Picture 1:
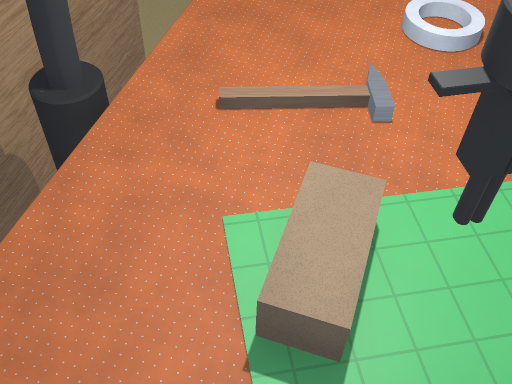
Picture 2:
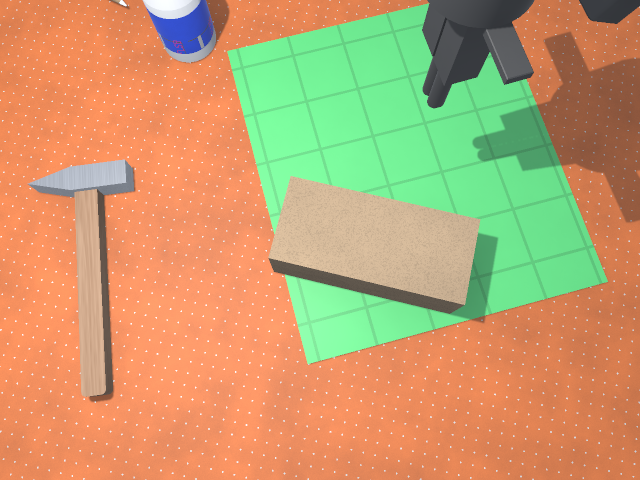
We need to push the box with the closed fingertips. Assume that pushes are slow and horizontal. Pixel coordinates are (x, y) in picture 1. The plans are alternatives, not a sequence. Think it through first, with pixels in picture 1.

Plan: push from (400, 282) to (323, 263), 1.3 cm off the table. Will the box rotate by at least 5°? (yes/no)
Center of mass: (324, 253)
Looking along the push, its line passes 0.1 cm right of the center of mass.
That leaves almost no lever to turn it.
Answer: no

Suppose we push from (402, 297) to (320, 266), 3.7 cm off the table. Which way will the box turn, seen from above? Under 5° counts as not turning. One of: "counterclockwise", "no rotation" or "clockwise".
Center of mass: (324, 253)
Looking along the push, its line passes 2.0 cm left of the center of mass.
Pushing on the left turns it clockwise.
Answer: clockwise

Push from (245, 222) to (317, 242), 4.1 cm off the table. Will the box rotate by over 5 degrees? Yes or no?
Center of mass: (324, 253)
Looking along the push, its line passes 0.1 cm left of the center of mass.
That leaves almost no lever to turn it.
Answer: No
